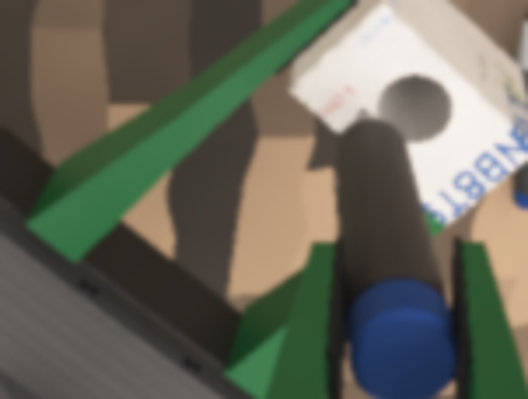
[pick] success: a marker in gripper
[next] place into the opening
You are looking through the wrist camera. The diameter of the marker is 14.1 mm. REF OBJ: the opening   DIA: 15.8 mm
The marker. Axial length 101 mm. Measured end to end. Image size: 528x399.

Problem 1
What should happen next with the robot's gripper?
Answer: Swing the marker's tail end 4 degrees left and 9 degrees to the far side, pivoting on its leading end. Move the marker 11 mm right. Then push it straight in.
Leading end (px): (363, 111)
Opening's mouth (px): (414, 109)
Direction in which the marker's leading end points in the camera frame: [-0.10, -0.34, 0.94]
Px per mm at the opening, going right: 4.9
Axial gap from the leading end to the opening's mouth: 0 mm
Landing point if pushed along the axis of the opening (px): (363, 111)
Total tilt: 10 degrees
